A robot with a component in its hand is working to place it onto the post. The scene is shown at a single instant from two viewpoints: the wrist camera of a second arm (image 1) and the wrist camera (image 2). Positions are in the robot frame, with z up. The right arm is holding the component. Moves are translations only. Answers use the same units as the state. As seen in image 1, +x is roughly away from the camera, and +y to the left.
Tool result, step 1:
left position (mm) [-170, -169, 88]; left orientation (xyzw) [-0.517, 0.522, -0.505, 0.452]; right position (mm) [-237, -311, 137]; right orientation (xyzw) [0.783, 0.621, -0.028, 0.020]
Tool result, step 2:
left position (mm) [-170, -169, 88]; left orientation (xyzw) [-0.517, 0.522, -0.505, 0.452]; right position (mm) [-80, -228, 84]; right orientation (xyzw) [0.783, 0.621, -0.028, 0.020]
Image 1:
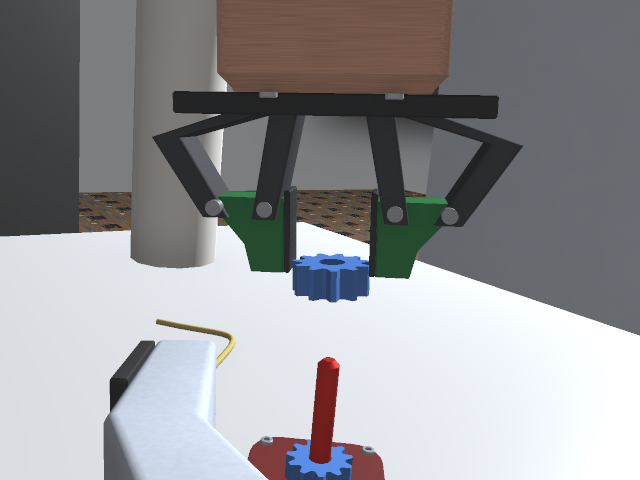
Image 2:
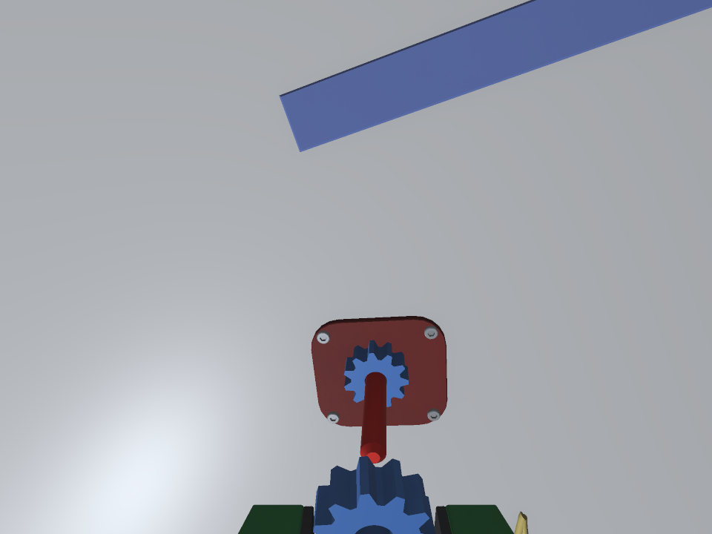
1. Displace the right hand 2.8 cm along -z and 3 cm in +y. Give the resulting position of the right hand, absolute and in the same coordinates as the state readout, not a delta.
[-80, -198, 56]

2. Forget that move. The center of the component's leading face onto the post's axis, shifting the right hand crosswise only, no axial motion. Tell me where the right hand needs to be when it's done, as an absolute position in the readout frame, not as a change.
[-65, -232, 84]
